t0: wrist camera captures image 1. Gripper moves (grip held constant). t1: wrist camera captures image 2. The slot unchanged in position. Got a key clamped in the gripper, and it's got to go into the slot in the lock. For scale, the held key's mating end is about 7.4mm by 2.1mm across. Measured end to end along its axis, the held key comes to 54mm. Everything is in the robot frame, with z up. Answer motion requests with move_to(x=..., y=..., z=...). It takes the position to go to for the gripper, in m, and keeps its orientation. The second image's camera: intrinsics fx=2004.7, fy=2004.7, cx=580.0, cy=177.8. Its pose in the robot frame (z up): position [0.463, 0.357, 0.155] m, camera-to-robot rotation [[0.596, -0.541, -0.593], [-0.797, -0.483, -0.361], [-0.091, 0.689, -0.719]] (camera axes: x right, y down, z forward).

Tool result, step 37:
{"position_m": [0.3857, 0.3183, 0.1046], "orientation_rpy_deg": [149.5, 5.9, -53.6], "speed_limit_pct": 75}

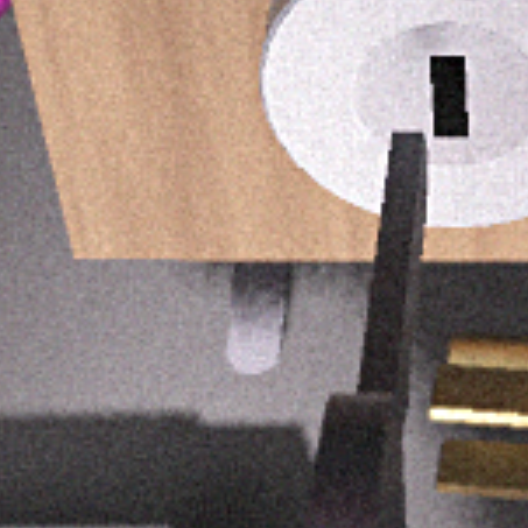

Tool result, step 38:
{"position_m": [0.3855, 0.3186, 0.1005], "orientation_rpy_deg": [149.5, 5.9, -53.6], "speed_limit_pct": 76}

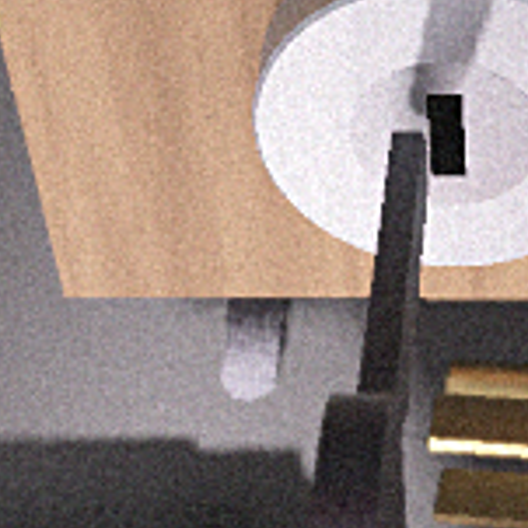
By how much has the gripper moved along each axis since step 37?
[-0.0002, 0.0003, -0.0041]

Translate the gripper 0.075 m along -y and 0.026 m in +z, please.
move_to(x=0.3855, y=0.2436, z=0.1265)
